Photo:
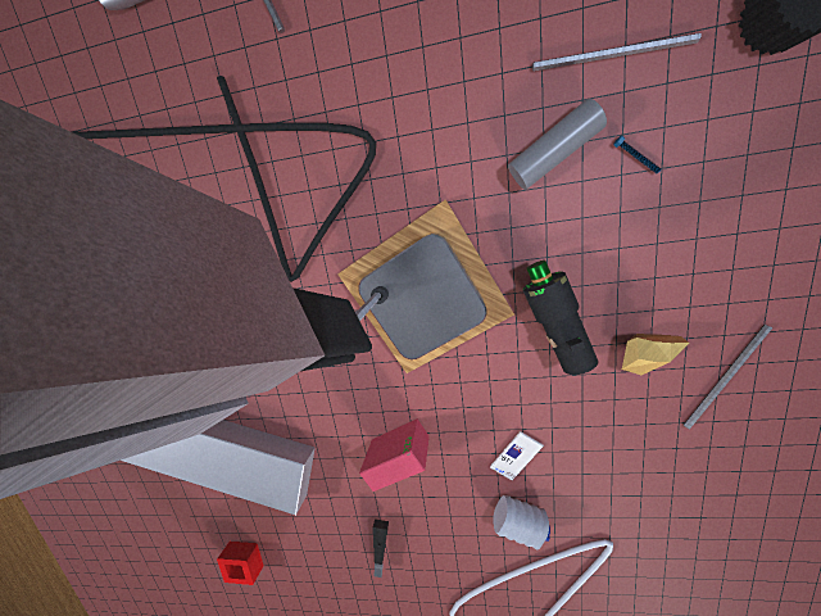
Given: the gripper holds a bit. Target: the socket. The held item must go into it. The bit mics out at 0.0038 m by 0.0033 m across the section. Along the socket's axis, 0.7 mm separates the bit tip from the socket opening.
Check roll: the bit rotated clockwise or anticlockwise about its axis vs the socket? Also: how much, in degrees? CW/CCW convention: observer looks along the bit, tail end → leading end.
Hard to tell from this view: somewhere between 35° clockwise and 7° anticlockwise. I'd look again from closer, or from another side.

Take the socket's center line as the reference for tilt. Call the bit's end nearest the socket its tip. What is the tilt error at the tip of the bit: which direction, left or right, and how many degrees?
Left, 2°

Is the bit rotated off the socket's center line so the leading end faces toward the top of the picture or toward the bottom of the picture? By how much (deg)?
1° down
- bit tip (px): (377, 295)
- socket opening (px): (378, 296)
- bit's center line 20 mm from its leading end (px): (369, 304)
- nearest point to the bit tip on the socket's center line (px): (378, 296)
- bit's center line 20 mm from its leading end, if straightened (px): (367, 304)
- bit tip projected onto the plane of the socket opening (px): (378, 295)
